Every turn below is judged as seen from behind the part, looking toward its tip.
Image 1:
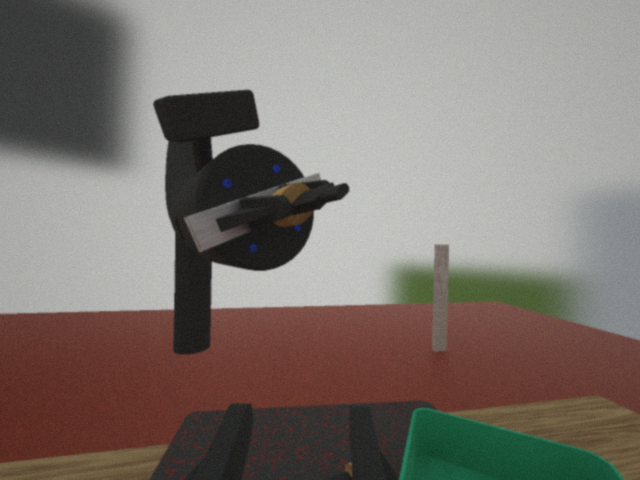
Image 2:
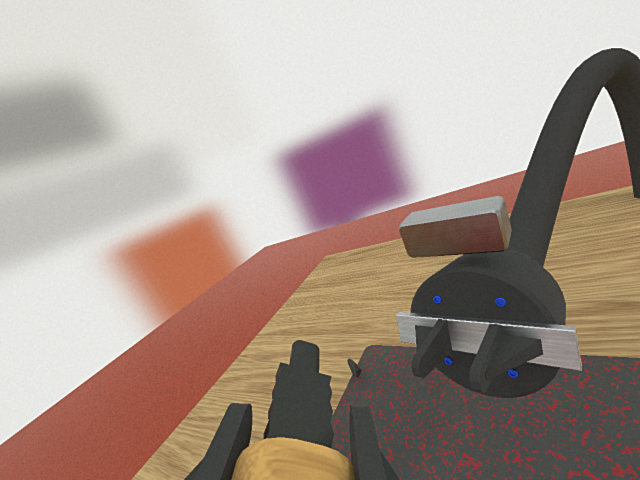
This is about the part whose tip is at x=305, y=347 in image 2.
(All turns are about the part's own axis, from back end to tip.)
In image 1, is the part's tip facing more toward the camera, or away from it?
Toward

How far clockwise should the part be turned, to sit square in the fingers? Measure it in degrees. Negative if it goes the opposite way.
-19
